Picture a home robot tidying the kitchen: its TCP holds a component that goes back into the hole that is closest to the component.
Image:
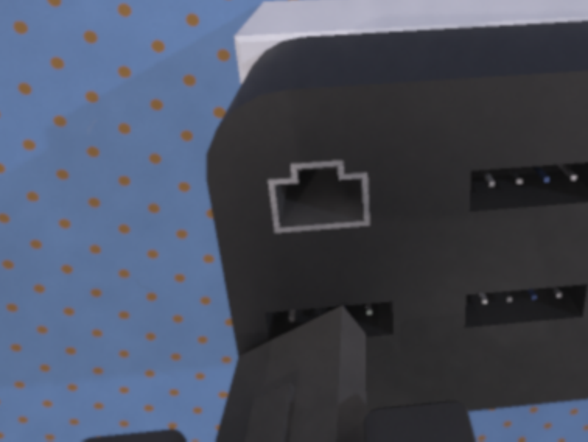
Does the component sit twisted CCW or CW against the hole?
It sits twisted 29° CCW.
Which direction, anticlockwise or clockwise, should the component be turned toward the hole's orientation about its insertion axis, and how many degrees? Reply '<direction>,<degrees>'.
clockwise,29
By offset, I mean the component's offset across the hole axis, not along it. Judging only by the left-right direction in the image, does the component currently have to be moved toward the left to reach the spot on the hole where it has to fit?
No
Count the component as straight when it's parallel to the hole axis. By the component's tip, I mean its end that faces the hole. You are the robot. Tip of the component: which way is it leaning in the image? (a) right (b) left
a
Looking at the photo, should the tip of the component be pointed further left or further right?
It should be pointed further left.
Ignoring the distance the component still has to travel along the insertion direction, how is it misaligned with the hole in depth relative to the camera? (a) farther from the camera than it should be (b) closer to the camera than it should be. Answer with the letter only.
a
